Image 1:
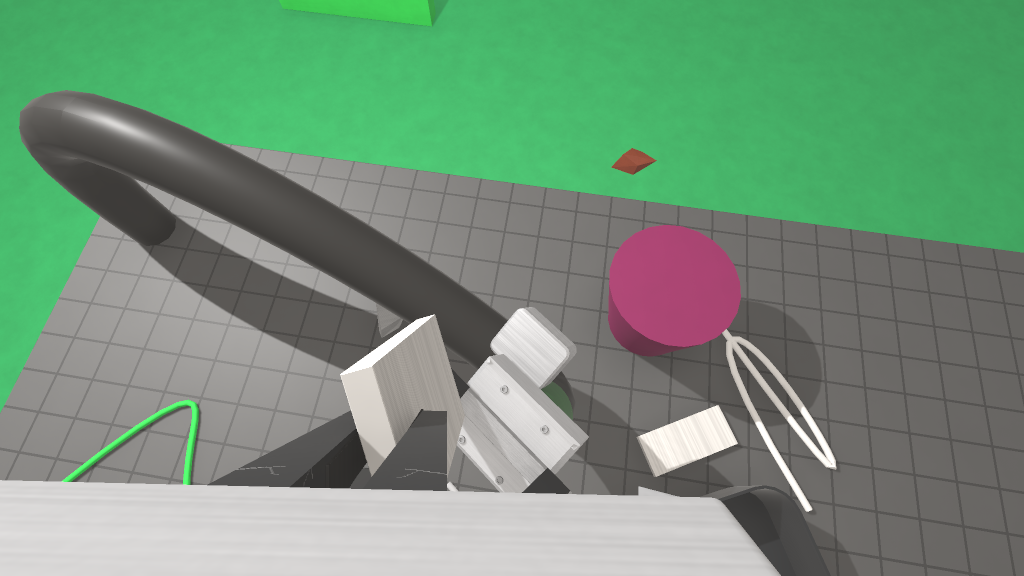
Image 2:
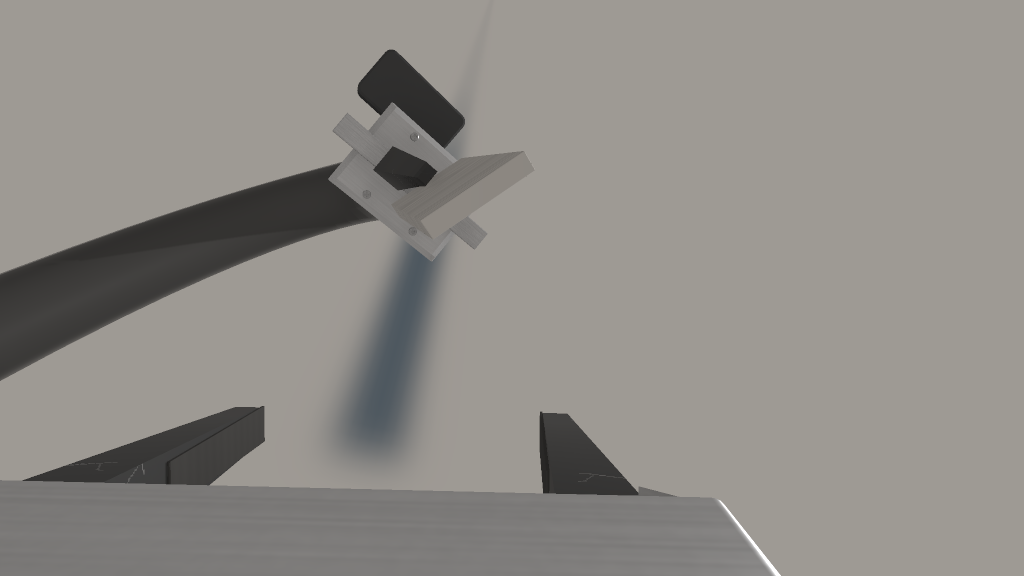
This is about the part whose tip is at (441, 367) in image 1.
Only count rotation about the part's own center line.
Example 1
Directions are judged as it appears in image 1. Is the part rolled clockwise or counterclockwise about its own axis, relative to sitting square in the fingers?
counterclockwise

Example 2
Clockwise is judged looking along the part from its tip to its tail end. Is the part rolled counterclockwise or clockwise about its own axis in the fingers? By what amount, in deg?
17° clockwise

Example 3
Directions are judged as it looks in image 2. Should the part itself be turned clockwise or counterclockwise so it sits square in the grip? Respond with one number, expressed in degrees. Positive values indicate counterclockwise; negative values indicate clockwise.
17

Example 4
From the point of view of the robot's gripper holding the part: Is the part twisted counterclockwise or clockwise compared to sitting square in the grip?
counterclockwise

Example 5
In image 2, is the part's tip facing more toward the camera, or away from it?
toward
